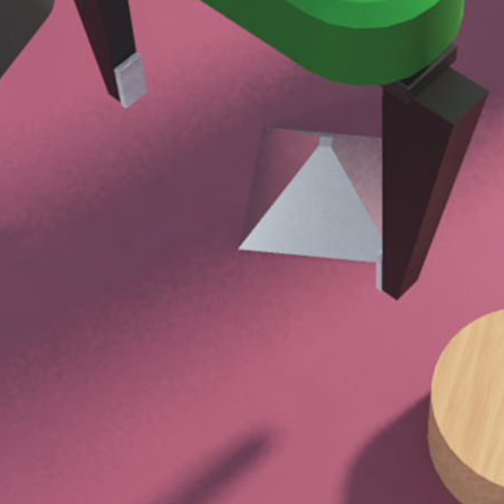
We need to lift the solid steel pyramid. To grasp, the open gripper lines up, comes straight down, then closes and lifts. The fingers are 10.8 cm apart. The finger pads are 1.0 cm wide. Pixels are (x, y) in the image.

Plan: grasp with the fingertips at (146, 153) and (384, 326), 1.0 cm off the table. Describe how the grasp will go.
The fingers miss it, and close on air.
